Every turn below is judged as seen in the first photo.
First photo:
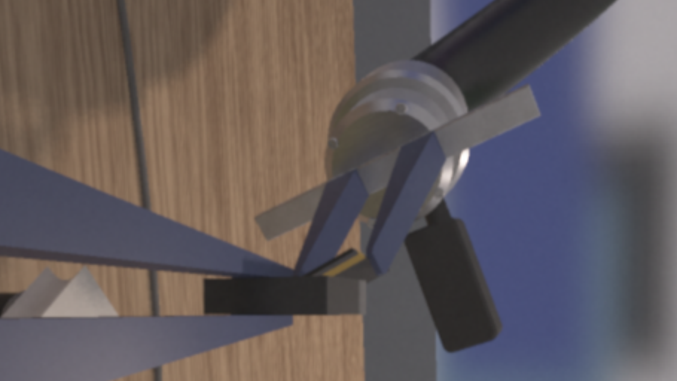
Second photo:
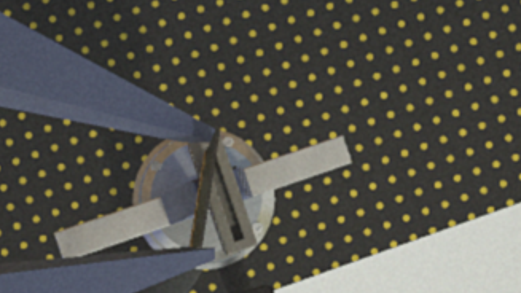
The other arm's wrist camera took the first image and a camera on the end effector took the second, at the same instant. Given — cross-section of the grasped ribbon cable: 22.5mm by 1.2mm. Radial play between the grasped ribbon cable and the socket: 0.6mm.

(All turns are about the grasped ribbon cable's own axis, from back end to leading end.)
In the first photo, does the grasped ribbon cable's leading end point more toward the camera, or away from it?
toward
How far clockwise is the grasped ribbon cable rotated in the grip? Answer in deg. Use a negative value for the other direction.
-8
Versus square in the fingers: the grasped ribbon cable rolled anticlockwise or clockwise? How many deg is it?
8° anticlockwise
